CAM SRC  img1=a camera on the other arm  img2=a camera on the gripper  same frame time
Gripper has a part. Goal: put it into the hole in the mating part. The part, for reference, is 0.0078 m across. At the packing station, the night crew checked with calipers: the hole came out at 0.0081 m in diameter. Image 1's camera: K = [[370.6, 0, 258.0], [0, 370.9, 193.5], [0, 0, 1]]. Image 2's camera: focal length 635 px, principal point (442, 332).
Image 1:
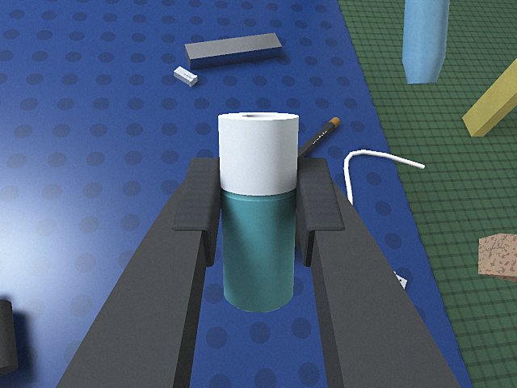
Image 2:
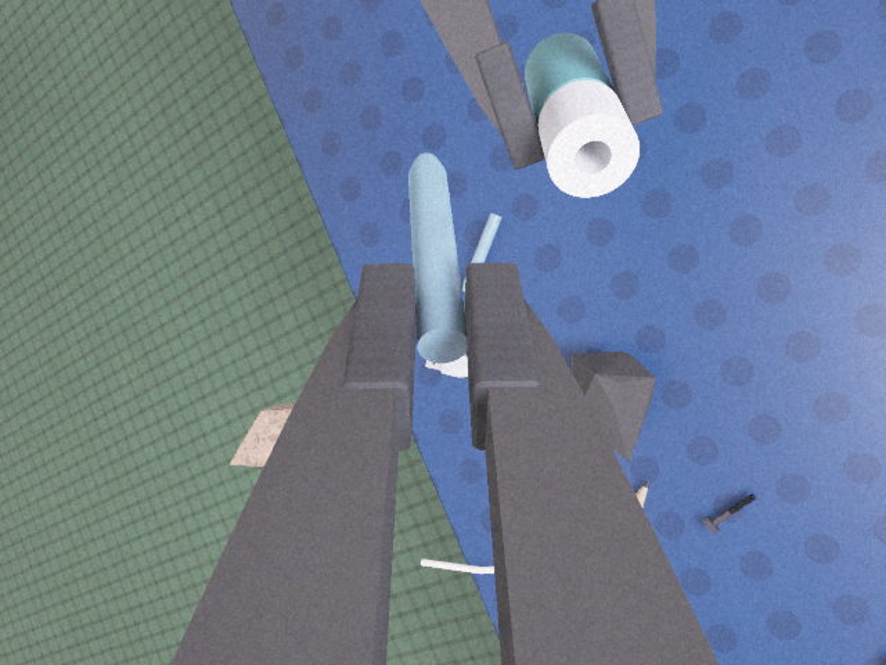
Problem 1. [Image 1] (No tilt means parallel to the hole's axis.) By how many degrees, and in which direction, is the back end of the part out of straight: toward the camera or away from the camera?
3°, away from the camera
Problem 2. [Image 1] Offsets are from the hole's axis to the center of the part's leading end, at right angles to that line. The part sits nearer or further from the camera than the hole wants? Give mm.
Nearer, 11 mm.
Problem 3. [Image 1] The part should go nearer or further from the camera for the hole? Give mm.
Further, 11 mm.
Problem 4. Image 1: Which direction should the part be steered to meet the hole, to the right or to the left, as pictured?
It should be steered to the left.
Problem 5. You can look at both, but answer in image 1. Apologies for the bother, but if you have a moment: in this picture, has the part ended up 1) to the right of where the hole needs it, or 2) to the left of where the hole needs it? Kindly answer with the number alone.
1
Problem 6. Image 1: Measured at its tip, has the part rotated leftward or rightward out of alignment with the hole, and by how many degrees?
Rightward, 3°
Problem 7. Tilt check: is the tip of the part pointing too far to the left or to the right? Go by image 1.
right
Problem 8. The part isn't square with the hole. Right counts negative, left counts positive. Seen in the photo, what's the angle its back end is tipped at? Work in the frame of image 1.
3°
